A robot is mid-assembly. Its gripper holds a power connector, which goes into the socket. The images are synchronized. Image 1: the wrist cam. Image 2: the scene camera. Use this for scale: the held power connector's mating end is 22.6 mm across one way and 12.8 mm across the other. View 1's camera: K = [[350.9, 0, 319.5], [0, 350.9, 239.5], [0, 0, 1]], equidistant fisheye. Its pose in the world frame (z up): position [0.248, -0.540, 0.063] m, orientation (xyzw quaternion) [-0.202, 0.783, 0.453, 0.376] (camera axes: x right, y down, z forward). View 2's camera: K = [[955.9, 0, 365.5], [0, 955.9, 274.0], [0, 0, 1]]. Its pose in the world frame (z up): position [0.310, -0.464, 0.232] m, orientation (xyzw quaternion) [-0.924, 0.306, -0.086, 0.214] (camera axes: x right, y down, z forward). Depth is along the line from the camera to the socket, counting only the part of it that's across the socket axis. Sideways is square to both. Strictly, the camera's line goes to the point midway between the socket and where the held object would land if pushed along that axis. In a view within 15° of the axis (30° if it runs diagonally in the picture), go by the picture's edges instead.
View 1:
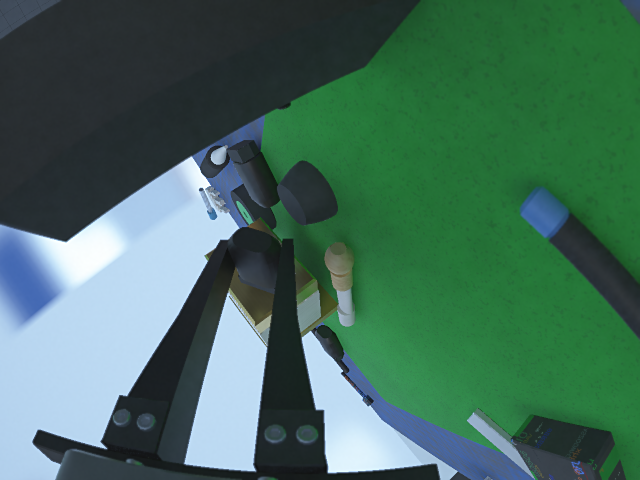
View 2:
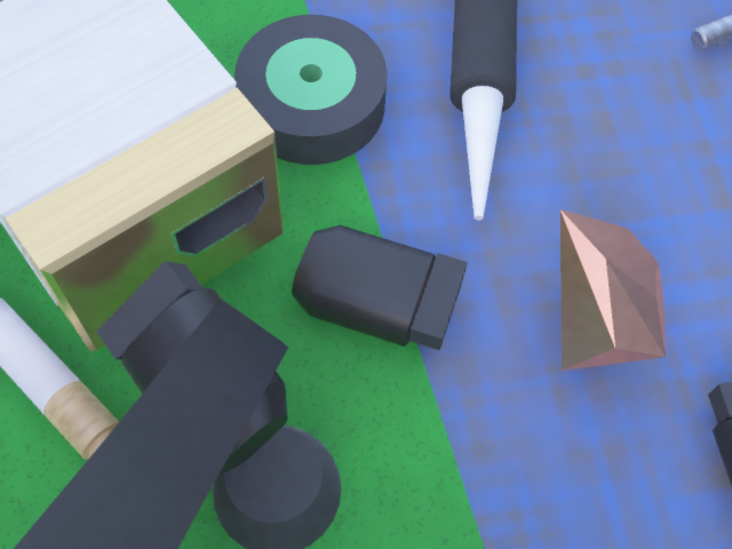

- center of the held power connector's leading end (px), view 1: (264, 279)
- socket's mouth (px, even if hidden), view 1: (244, 255)
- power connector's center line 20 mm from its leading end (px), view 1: (258, 261)
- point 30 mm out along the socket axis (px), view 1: (232, 227)
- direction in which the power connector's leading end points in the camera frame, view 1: [0.00, 0.53, 0.85]
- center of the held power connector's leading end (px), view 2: (147, 297)
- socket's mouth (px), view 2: (222, 221)
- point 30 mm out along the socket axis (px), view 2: (297, 318)
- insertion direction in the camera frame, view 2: [-0.60, -0.72, 0.34]
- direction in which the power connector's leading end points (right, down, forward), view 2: [-0.60, -0.73, 0.31]
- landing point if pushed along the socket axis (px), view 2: (131, 275)
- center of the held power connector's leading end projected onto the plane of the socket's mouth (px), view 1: (266, 284)

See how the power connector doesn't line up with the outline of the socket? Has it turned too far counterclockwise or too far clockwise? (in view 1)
counterclockwise

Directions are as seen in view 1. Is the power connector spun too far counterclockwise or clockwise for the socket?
Counterclockwise

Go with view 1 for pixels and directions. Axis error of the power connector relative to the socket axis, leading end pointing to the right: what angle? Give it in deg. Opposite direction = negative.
-2.0

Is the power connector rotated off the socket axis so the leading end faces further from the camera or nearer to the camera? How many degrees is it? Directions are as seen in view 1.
0.6° nearer

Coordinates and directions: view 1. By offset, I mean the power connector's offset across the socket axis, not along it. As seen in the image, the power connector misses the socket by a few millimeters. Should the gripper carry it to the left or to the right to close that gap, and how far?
To the left, 5.1 mm

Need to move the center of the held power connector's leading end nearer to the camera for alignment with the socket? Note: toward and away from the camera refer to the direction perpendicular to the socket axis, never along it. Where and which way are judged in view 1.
no

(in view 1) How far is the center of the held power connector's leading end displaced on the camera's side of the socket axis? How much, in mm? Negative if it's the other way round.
23.2
